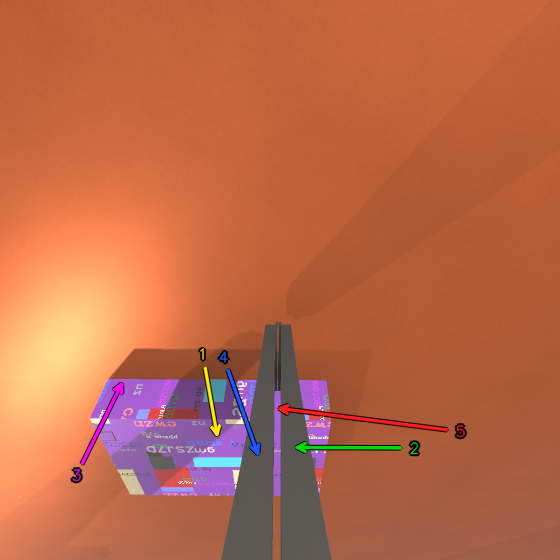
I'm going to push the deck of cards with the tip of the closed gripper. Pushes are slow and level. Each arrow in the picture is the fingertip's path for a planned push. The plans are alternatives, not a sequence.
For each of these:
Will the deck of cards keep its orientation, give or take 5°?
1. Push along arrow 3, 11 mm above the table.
No
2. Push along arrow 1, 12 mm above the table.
Yes
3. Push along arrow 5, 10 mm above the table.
No
